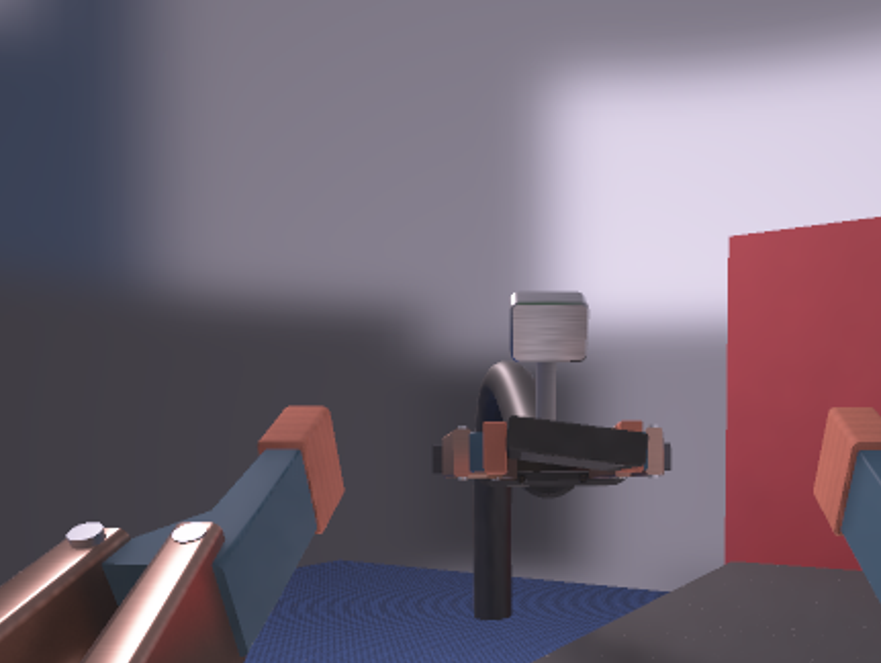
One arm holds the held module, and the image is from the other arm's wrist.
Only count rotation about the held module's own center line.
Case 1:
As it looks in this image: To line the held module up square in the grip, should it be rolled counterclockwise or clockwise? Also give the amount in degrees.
counterclockwise, 8°
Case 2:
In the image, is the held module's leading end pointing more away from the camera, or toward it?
toward
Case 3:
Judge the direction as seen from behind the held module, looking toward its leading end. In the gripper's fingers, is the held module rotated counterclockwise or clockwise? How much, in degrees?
counterclockwise, 8°
